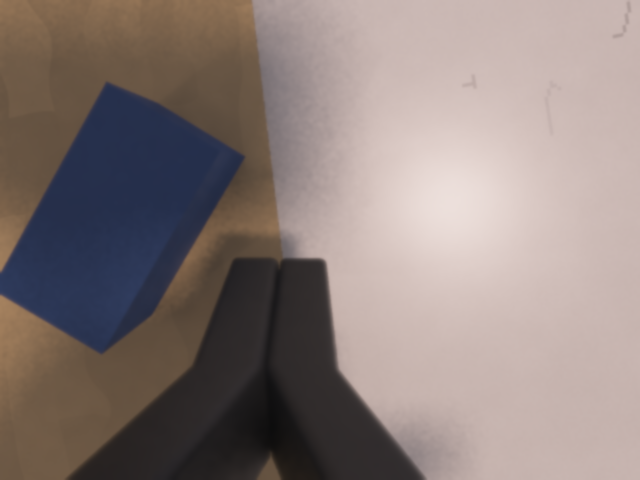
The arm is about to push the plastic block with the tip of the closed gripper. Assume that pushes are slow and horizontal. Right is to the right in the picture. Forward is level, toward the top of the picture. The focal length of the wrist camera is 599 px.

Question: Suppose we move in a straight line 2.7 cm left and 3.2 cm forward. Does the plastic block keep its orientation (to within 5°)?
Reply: No.

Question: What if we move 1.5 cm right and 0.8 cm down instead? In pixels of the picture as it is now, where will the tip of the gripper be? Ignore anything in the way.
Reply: (357, 298)

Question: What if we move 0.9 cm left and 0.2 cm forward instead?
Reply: (236, 296)
